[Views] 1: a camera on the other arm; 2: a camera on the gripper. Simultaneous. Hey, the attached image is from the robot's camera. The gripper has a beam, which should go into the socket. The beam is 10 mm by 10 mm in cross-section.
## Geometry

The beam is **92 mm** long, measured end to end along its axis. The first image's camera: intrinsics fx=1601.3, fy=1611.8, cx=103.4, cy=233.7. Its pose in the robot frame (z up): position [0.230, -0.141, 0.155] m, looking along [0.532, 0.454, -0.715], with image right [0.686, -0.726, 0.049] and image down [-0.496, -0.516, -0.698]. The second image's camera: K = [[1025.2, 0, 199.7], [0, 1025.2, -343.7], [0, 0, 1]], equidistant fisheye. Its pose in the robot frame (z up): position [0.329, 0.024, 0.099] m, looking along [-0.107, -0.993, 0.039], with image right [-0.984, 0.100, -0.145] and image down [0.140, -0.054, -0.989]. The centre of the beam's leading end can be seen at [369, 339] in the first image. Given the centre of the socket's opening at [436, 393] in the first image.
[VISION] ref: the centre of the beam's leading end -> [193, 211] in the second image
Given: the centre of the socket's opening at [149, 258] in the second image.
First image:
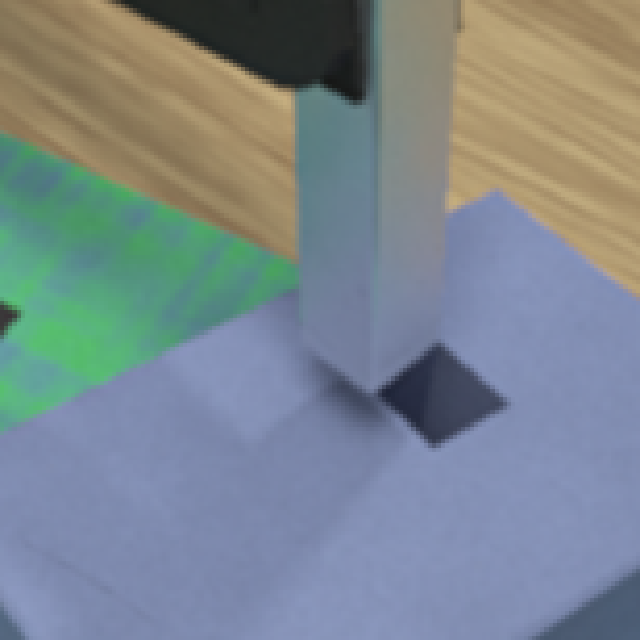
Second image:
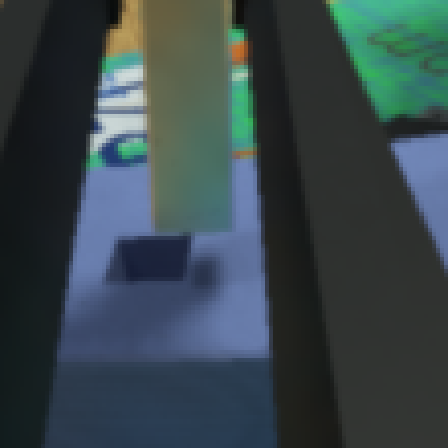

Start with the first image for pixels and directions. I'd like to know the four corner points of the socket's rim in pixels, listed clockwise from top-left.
[363, 382], [440, 341], [510, 404], [433, 449]
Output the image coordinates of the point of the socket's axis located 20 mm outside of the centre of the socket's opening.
[468, 251]
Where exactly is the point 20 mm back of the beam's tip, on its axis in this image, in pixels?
[371, 194]
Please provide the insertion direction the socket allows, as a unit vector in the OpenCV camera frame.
[-0.01, 0.74, 0.67]
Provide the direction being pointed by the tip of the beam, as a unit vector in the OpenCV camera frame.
[0.11, 0.70, 0.71]
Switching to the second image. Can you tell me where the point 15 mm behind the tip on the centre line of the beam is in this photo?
[189, 109]
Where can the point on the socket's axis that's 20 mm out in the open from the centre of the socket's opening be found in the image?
[121, 132]
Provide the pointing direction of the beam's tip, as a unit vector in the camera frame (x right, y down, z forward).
[0.03, 1.00, 0.06]
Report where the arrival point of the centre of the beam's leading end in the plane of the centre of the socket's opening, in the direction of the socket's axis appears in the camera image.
[205, 270]
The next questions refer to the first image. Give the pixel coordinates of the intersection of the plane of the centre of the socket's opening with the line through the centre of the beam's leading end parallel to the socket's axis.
[357, 404]
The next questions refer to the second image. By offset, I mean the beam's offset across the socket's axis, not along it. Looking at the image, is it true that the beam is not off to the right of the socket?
No
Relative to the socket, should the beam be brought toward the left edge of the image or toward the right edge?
It should be brought toward the left edge.
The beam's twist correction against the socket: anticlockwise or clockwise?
The twist correction is clockwise.
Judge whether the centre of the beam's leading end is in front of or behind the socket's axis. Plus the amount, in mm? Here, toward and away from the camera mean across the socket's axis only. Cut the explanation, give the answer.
5.2 mm in front
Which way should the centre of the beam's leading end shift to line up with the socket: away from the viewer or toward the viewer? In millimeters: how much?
5.2 mm away
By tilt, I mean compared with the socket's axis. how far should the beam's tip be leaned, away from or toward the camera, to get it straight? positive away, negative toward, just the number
-3°
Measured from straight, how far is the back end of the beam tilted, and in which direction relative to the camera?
3°, toward the camera
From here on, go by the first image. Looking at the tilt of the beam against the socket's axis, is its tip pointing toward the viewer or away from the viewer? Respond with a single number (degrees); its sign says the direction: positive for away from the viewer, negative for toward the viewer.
5
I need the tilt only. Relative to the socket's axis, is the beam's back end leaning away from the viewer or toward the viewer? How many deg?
5 degrees toward
